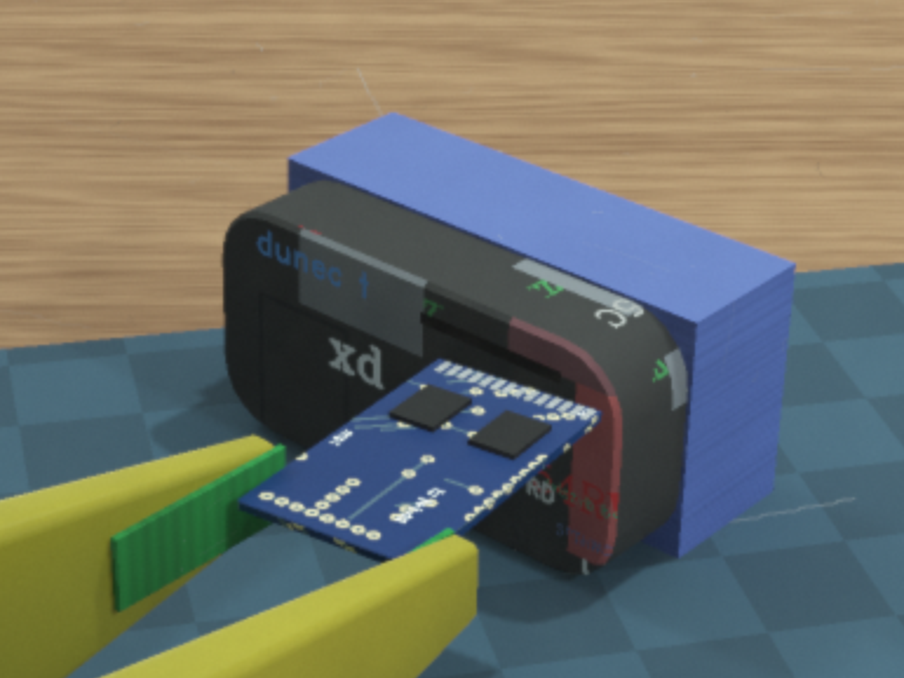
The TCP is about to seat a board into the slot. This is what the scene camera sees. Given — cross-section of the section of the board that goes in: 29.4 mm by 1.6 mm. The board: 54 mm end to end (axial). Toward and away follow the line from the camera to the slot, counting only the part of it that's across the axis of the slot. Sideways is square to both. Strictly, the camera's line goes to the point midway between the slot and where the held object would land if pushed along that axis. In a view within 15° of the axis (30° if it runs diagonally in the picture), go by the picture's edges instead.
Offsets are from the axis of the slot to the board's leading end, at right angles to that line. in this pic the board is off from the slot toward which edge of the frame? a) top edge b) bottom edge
b
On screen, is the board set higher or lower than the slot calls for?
lower
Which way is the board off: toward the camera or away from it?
Toward the camera, 15 mm.
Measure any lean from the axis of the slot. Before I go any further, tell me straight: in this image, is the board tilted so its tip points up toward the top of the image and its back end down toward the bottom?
Yes
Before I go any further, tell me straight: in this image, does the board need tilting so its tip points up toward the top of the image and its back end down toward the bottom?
No
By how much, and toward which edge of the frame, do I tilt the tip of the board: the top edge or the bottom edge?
4° toward the bottom edge
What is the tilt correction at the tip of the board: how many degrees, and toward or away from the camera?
9° toward the camera
